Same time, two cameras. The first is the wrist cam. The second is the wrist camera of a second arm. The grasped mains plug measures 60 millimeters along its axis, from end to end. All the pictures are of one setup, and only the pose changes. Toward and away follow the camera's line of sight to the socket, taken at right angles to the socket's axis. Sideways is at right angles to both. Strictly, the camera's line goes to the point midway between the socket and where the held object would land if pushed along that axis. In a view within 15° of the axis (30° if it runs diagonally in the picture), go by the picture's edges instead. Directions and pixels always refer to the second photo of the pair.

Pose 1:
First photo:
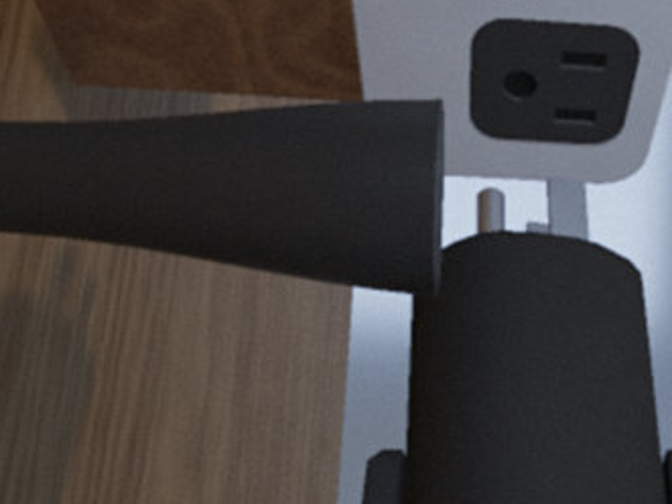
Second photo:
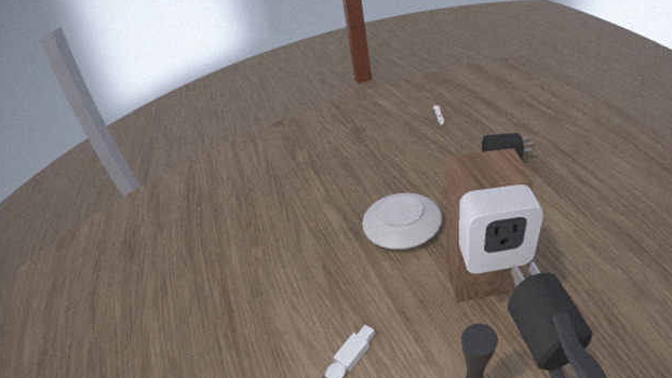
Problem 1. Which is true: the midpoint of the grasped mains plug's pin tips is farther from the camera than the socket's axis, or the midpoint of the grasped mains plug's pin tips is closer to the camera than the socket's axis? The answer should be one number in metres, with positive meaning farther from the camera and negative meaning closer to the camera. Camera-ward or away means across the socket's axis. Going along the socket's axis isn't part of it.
0.0048

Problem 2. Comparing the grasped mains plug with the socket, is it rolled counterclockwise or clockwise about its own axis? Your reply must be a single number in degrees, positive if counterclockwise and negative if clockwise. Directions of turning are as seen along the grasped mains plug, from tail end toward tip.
-11

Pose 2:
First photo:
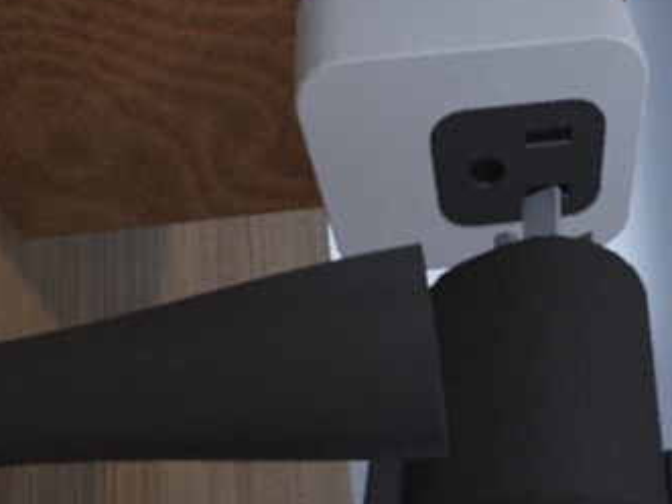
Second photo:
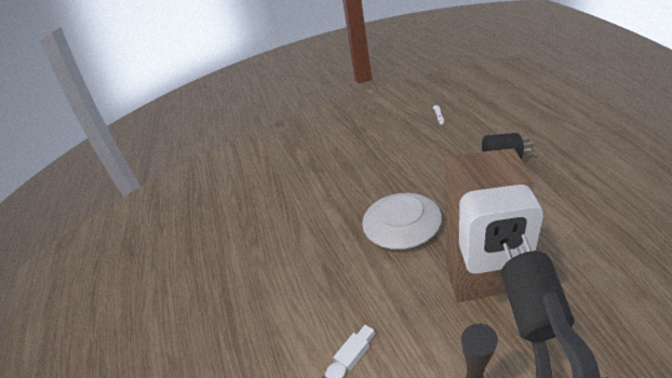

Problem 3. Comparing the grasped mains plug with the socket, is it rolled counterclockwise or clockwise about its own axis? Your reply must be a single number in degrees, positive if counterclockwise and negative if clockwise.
31

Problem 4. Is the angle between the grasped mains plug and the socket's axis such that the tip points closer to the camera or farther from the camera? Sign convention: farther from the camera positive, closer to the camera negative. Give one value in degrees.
-8

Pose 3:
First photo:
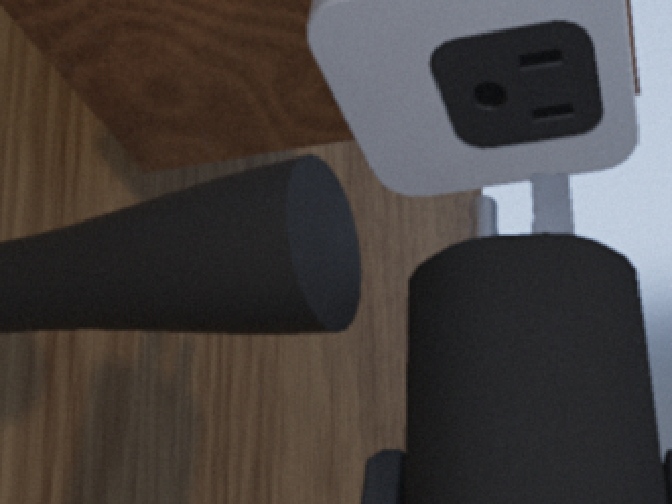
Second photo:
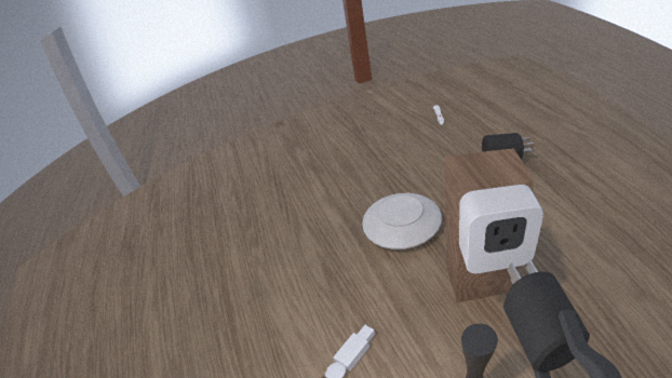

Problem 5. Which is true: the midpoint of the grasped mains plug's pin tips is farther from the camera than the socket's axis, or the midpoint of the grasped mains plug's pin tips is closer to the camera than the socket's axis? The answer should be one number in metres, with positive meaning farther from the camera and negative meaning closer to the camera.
-0.0013

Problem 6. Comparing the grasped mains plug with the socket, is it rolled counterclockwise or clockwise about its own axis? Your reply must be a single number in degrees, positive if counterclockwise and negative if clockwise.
-11

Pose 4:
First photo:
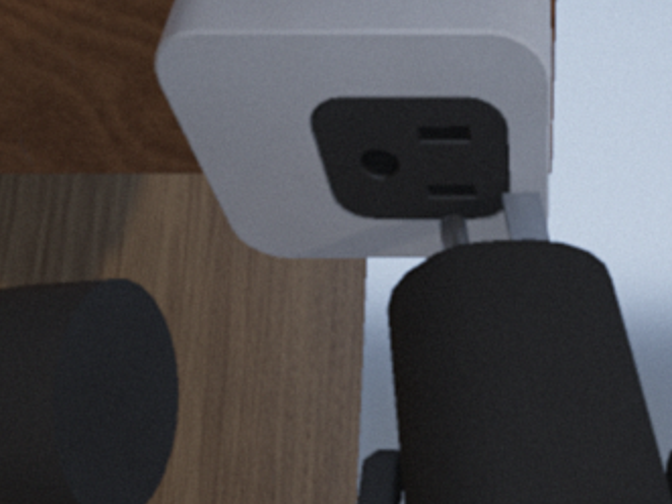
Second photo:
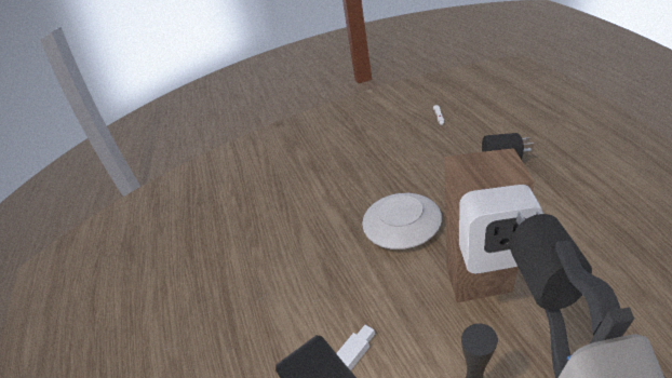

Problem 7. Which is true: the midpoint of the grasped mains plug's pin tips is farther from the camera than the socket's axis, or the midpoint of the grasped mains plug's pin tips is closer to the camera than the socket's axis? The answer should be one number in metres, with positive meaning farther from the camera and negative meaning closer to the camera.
-0.0051

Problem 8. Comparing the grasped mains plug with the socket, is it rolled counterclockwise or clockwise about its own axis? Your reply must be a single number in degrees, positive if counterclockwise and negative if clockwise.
-8

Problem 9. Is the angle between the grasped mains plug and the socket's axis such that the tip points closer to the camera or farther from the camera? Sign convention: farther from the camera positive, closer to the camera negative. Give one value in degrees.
9

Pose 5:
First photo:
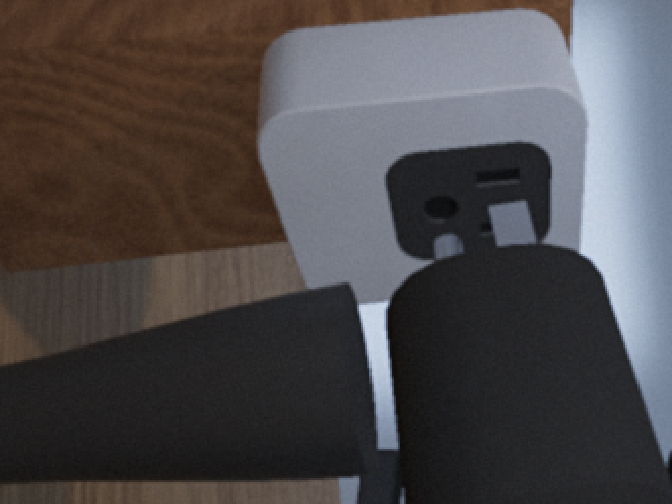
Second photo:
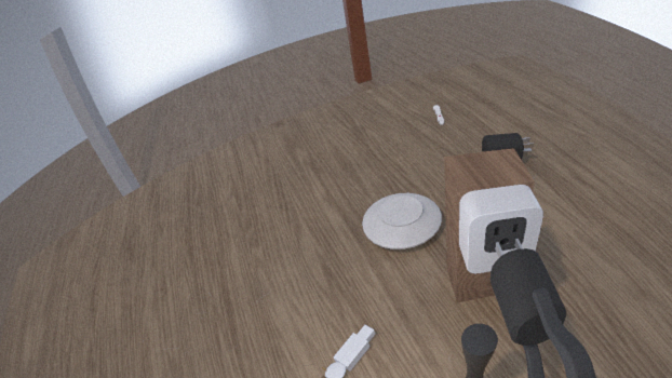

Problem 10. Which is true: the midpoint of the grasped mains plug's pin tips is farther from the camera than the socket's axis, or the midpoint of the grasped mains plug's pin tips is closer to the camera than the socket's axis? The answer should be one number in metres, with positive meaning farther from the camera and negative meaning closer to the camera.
-0.0017

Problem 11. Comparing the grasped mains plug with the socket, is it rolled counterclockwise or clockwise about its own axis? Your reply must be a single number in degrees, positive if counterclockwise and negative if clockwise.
1

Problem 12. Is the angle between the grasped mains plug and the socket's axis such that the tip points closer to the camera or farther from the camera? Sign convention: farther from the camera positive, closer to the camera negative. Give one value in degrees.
2
